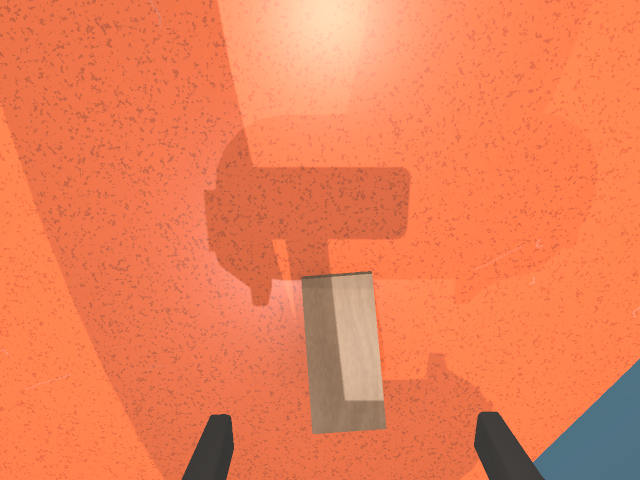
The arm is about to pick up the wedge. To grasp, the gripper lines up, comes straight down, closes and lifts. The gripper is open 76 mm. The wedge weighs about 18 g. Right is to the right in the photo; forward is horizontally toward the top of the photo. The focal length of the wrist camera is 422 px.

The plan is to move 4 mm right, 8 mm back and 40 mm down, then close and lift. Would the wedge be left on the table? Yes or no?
Yes

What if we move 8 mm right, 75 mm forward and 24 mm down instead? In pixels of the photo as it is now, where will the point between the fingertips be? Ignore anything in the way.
(380, 179)

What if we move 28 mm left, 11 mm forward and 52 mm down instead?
(277, 317)

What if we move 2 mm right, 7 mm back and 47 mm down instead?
(348, 361)

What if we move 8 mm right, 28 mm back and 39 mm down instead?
(364, 416)
